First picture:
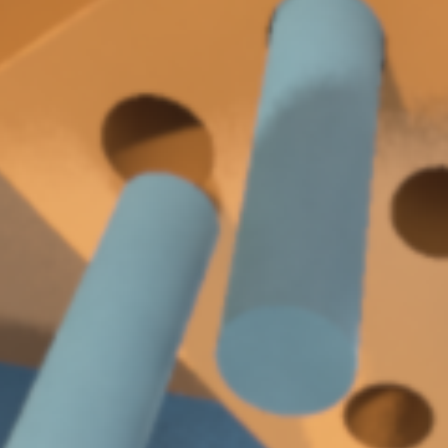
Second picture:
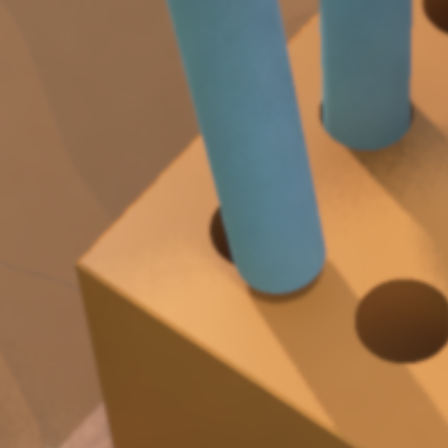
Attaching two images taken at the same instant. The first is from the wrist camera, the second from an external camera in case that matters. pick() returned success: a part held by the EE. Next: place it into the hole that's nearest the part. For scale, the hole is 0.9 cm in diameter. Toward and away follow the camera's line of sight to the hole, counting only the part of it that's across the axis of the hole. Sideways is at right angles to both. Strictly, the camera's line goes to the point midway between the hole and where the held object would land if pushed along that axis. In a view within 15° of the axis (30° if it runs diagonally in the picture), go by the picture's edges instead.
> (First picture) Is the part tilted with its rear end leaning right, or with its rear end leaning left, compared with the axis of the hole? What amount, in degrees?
5° left
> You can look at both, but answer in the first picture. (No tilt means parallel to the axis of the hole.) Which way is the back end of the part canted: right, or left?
It's canted left.
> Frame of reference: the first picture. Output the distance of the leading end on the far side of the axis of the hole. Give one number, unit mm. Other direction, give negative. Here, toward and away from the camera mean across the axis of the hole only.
4
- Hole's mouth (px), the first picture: [158, 147]
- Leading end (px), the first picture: [169, 219]
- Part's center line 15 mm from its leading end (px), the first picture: [124, 331]
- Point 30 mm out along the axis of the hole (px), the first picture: [94, 398]
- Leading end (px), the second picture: [280, 253]
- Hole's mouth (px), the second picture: [258, 228]
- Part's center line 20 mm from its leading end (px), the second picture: [250, 121]
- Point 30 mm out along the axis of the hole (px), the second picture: [242, 21]
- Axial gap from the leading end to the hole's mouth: 3 mm
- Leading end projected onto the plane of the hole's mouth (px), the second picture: [281, 269]
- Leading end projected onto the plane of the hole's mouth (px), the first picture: [173, 201]
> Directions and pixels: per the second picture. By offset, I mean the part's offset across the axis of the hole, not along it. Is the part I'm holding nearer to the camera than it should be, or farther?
It's nearer than it should be.
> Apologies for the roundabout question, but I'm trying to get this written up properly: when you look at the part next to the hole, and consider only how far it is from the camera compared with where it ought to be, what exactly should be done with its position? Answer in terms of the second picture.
Move it farther from the camera
